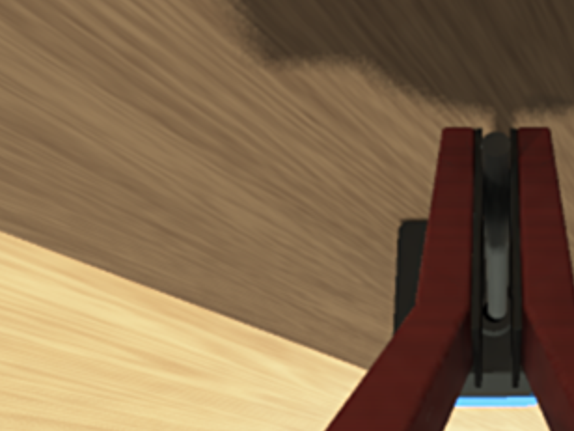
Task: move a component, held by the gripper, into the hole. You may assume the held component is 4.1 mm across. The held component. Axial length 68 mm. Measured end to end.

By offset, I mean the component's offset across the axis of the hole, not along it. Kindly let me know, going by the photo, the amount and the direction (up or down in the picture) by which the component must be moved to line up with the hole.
Up, 3 mm
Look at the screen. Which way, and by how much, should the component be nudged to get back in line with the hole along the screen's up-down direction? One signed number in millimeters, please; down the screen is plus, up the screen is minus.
-3 mm
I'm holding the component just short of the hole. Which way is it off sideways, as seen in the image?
Right.
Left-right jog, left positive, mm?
1 mm
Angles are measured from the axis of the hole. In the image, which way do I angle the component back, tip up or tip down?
Tip up
